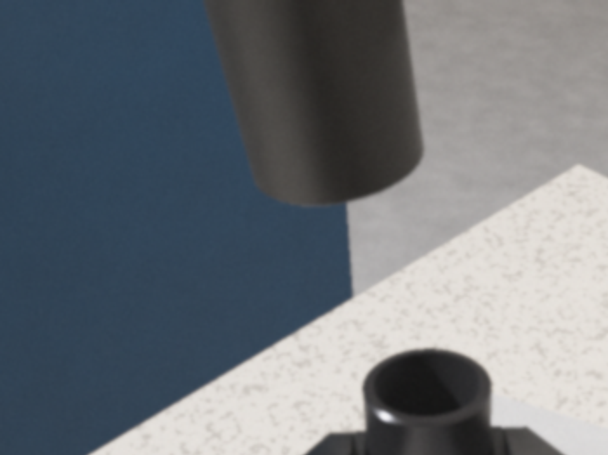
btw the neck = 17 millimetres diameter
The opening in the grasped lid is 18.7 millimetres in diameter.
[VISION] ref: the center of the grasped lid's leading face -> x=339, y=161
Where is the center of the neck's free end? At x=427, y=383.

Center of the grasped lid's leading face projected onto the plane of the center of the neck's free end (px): x=353, y=330
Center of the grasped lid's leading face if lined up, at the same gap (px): x=421, y=206

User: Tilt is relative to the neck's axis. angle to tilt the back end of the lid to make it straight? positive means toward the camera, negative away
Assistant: -4°
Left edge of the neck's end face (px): x=361, y=387

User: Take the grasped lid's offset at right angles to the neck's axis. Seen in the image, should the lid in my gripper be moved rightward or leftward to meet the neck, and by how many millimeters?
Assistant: Rightward, 9 mm

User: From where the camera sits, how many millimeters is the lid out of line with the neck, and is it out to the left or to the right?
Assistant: 9 mm, to the left

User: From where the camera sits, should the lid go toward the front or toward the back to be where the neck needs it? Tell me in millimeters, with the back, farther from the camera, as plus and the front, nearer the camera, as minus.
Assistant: -13 mm

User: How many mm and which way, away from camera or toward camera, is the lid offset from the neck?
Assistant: 13 mm away from the camera.
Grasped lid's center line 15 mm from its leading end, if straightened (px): x=327, y=35
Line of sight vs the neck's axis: 53 degrees
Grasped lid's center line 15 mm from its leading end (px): x=313, y=39

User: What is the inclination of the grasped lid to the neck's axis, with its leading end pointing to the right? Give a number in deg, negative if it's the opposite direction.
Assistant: 6
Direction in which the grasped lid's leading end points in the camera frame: [0.11, 0.72, 0.68]
